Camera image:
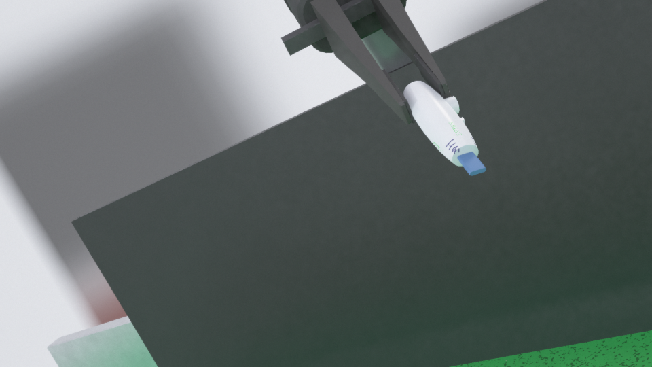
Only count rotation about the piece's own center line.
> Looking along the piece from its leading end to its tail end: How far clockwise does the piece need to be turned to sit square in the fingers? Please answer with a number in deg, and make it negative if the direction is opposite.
-14
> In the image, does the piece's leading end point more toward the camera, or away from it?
Toward
